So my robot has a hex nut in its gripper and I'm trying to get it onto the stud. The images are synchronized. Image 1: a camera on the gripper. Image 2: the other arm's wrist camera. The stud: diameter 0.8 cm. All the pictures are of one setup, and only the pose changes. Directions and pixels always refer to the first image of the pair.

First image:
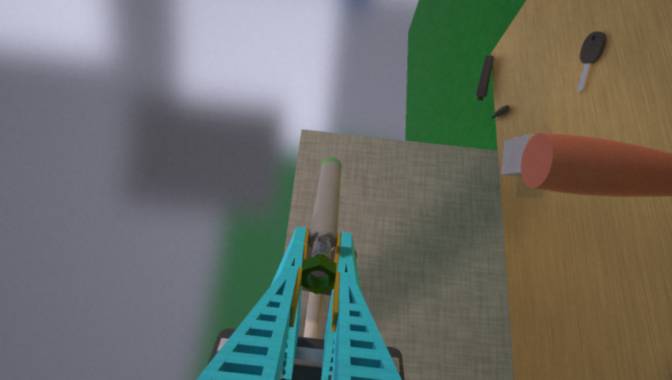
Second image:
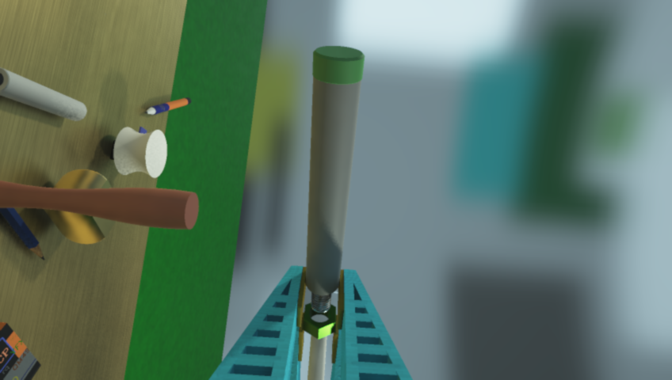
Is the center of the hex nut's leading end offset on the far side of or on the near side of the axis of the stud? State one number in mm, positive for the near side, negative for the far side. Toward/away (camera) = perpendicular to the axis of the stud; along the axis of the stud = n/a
0.0

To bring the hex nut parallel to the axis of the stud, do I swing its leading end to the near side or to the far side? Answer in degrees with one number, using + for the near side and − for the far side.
0

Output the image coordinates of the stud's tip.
(320, 260)

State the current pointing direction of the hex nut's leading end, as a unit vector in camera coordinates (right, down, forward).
[0.04, -0.44, 0.90]

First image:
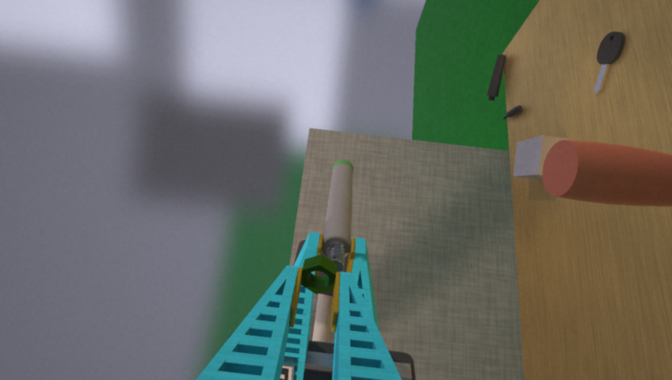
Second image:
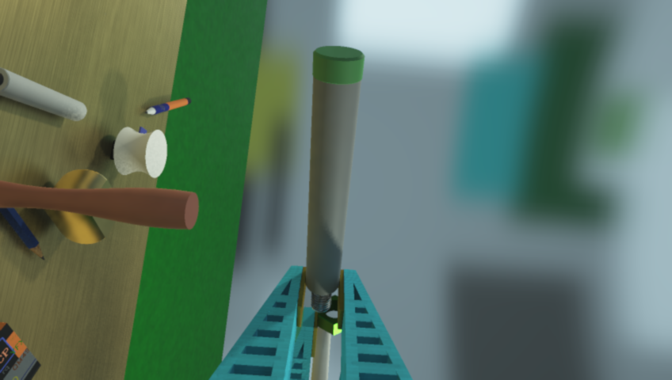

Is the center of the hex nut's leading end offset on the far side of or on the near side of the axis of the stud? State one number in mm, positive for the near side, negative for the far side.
0.4

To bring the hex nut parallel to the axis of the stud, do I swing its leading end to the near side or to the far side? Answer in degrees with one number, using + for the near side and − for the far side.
-1

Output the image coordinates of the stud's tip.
(334, 267)

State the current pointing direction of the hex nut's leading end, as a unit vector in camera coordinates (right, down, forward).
[0.09, -0.46, 0.88]

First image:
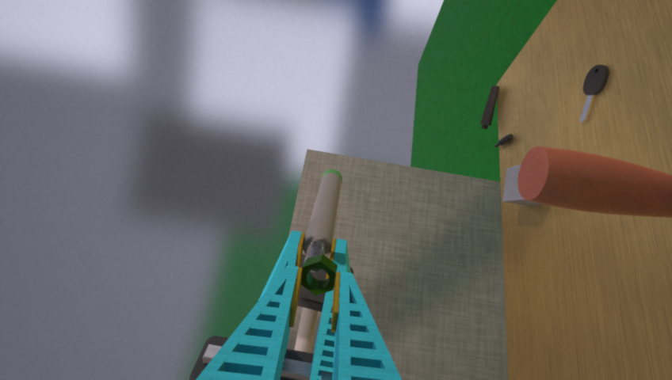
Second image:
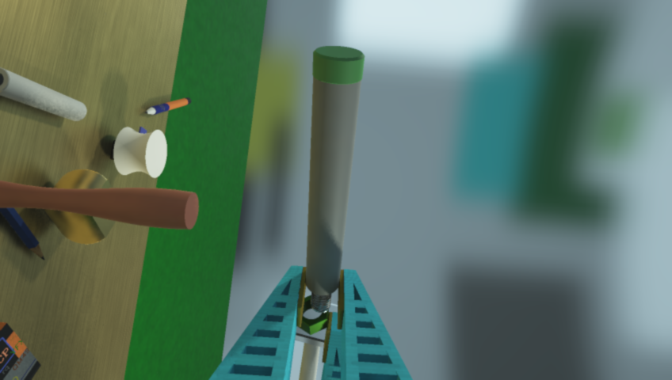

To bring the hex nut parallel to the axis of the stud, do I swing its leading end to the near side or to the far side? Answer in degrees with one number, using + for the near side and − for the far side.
7

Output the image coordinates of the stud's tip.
(313, 264)

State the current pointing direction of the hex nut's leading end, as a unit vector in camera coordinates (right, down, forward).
[0.13, -0.25, 0.96]

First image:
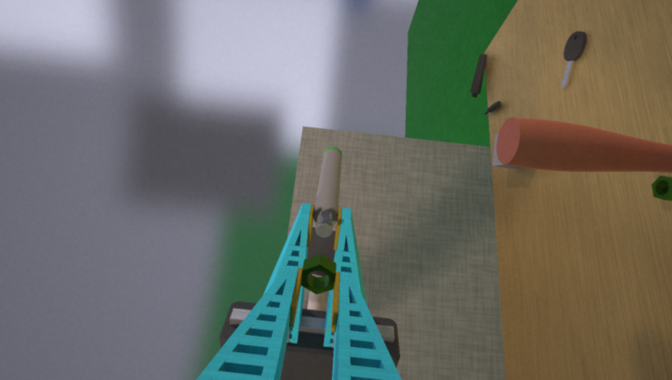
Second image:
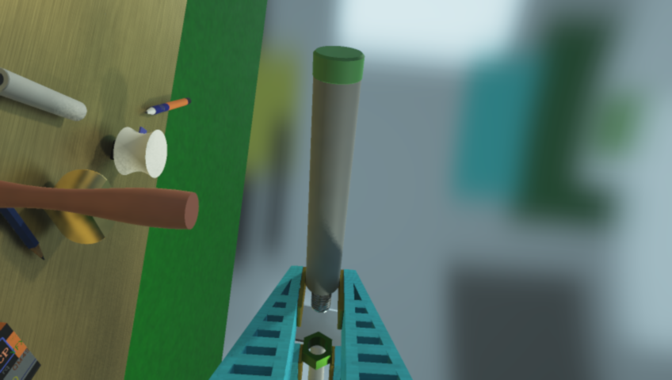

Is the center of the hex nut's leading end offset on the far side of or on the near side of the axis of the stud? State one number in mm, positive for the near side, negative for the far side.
1.4

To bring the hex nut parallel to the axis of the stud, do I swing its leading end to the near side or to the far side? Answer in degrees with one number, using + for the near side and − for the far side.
0

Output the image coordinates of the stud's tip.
(323, 230)

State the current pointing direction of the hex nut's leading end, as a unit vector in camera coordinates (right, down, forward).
[0.04, -0.44, 0.90]

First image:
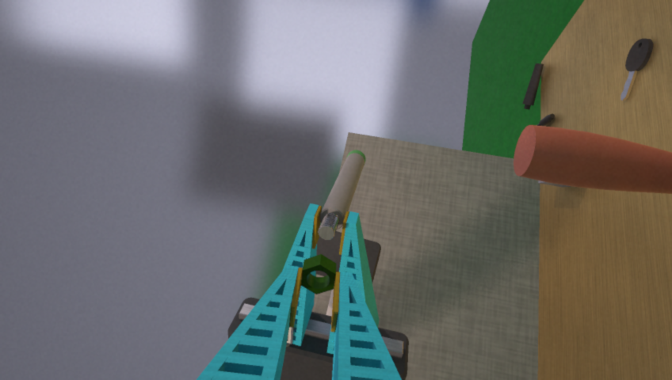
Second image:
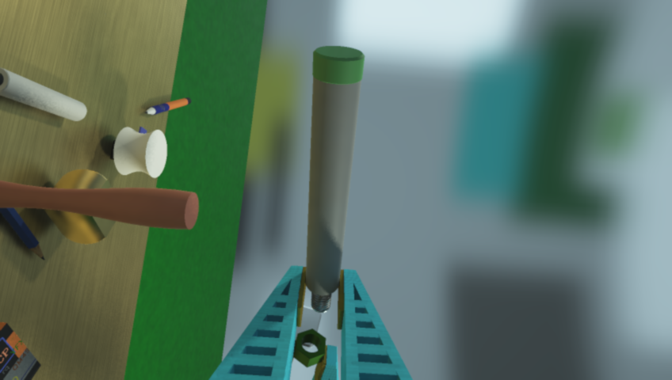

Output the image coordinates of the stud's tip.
(326, 233)

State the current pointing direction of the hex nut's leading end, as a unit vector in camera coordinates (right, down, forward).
[0.04, -0.44, 0.90]

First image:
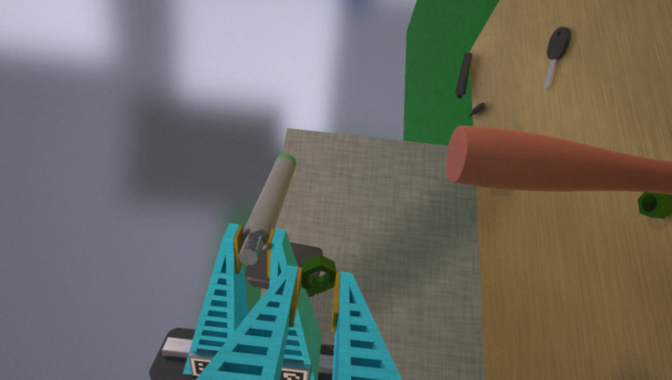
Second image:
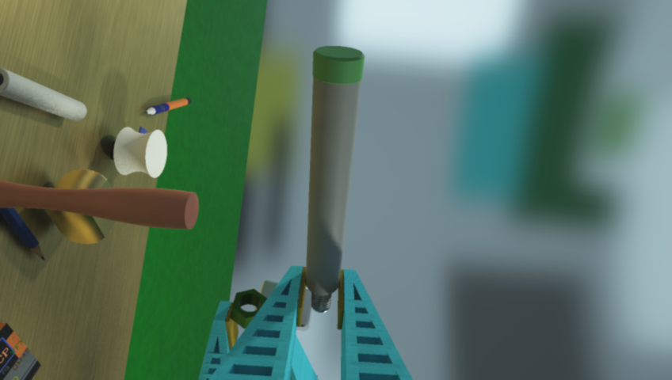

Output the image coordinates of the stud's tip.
(248, 257)

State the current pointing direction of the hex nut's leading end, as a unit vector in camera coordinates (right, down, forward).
[-0.12, -0.47, 0.87]
